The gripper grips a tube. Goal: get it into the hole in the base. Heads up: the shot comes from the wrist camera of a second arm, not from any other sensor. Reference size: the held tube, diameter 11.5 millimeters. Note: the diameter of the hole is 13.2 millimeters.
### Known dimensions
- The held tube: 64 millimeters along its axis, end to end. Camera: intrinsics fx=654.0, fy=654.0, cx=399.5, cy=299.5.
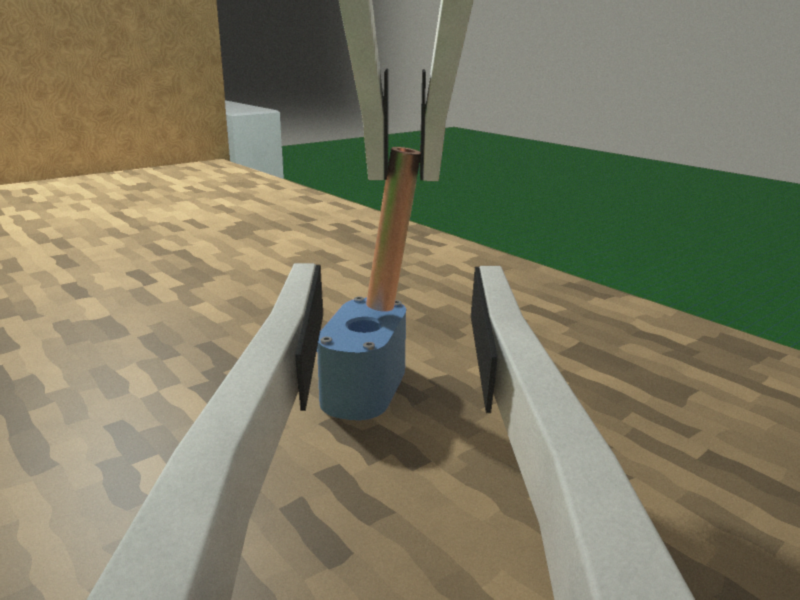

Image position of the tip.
[380, 305]
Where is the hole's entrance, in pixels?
[364, 324]
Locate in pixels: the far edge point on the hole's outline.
[364, 317]
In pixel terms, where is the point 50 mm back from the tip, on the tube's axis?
[400, 186]
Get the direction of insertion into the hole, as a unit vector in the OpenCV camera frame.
[-0.01, 0.92, 0.38]
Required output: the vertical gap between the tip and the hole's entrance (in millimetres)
4.7 mm
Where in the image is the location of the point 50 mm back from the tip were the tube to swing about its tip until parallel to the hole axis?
[380, 184]
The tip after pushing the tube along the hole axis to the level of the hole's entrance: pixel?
[380, 315]
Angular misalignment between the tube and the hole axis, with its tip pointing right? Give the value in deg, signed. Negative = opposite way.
-9
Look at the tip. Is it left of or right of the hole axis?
Right
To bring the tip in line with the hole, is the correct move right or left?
Left
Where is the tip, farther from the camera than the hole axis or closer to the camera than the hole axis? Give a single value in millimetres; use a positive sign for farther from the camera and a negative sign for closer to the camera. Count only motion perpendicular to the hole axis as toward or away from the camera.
8.3
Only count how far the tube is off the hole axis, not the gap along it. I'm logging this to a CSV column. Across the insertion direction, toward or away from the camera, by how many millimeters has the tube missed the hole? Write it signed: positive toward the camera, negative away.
-8.3
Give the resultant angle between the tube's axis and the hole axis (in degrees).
9°
